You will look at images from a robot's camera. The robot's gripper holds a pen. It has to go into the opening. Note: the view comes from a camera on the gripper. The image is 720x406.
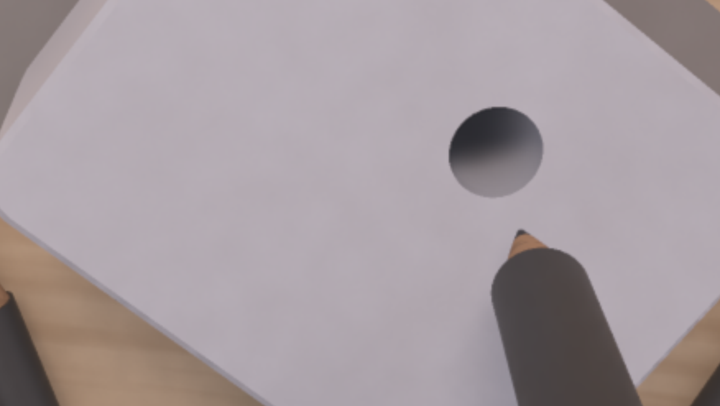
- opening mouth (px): [495, 152]
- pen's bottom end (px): [521, 233]
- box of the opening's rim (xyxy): [448, 106, 543, 197]
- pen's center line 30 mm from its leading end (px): [561, 354]
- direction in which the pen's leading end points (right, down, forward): [0.10, -0.33, 0.94]
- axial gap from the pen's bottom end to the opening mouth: 5.4 mm
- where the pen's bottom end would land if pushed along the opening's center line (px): [509, 218]
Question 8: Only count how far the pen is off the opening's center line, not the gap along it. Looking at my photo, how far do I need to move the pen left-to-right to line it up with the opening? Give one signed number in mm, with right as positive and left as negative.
-2.1 mm
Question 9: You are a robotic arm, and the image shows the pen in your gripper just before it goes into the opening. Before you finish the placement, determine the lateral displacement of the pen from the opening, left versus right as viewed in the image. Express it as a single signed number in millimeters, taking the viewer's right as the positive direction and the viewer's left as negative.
+2.1 mm
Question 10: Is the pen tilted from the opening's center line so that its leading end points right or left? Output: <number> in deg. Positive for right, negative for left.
7.0
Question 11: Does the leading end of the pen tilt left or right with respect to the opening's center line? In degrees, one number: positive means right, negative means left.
7.0
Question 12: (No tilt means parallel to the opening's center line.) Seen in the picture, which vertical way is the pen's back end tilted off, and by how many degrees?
Down, 3.3°
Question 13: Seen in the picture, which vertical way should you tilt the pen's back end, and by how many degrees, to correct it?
Up, 3.3°
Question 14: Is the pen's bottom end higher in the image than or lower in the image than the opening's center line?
lower
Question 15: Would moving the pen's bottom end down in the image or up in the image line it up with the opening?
up
